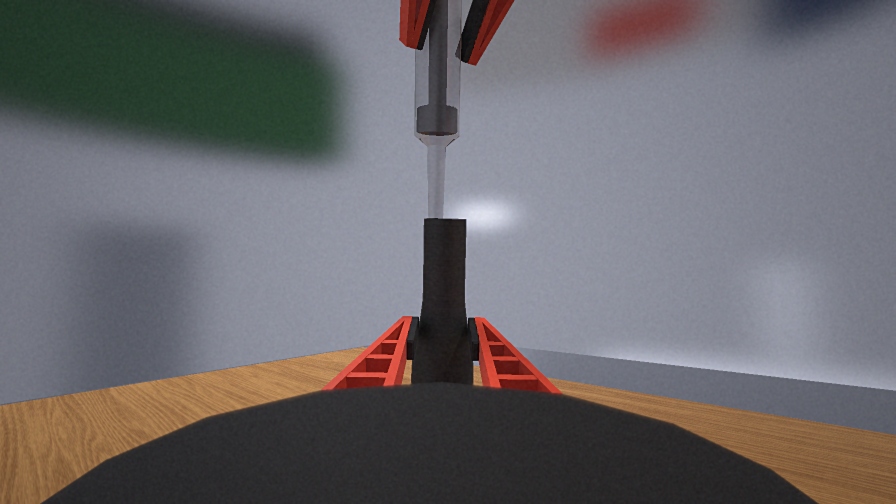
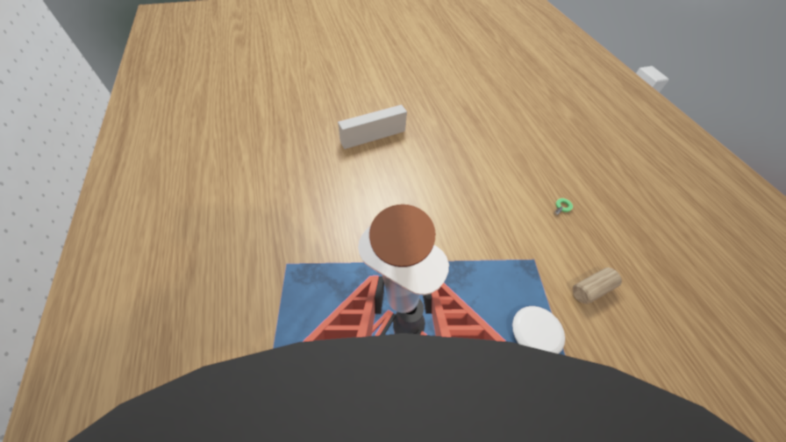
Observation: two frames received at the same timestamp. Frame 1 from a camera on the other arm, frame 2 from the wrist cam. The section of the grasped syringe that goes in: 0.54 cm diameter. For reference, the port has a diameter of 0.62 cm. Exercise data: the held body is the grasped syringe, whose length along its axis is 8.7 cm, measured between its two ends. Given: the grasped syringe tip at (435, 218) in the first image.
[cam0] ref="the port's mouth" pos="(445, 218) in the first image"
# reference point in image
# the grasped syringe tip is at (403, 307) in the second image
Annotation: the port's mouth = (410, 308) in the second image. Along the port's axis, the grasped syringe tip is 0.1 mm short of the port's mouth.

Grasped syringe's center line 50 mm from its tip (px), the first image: (438, 37)
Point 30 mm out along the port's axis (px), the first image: (447, 113)
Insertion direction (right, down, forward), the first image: [-0.02, 0.99, 0.10]
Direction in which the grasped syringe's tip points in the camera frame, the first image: [-0.02, 0.99, 0.10]
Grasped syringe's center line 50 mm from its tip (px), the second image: (402, 277)
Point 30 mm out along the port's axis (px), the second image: (411, 292)
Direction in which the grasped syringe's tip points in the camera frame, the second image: [0.03, 0.43, 0.90]
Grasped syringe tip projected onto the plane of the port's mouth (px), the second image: (403, 307)
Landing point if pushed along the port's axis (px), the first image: (435, 218)
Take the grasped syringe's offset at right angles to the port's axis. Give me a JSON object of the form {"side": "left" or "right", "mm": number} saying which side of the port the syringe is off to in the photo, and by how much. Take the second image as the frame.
{"side": "left", "mm": 3}
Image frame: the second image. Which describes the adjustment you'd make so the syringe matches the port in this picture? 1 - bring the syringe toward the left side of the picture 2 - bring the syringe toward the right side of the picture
2
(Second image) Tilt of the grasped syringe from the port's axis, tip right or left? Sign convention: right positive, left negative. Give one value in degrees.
0
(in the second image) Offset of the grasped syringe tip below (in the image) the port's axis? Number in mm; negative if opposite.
0
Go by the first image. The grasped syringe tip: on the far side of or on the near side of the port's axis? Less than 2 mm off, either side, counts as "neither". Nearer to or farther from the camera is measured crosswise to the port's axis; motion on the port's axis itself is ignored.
neither
